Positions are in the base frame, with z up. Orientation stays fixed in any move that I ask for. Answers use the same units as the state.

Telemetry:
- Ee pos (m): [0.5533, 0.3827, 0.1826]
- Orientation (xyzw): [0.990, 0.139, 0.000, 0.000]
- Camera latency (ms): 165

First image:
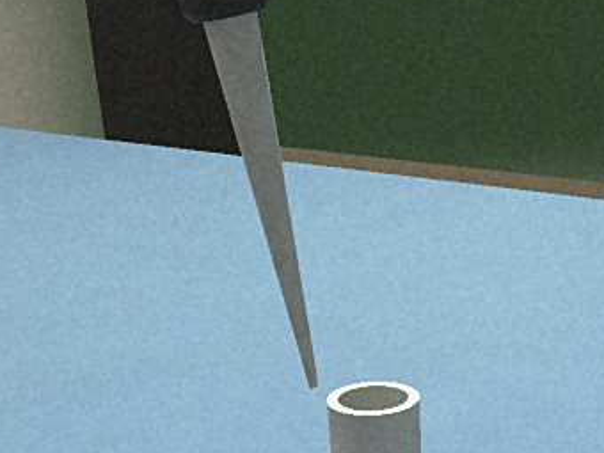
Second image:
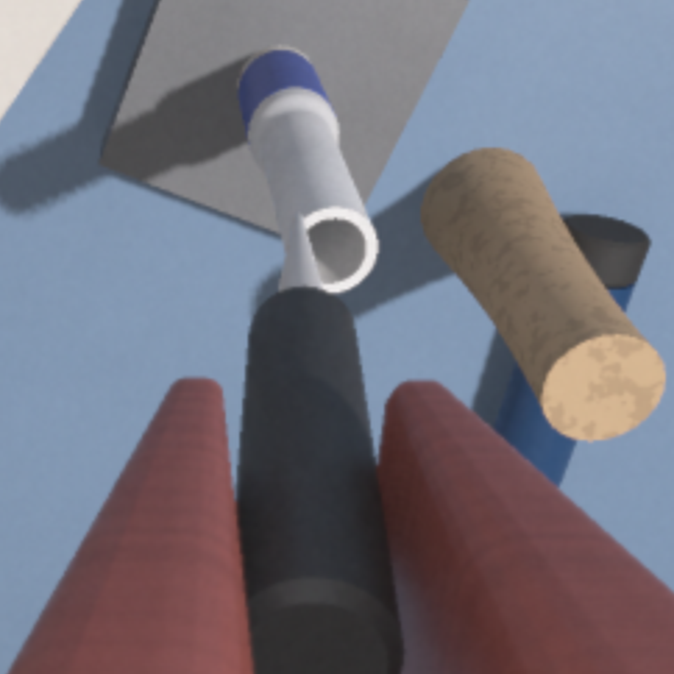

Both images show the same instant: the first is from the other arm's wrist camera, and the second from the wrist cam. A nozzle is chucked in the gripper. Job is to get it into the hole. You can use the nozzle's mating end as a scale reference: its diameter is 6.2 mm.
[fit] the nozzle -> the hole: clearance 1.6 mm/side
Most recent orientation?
[0.990, 0.139, 0.000, 0.000]
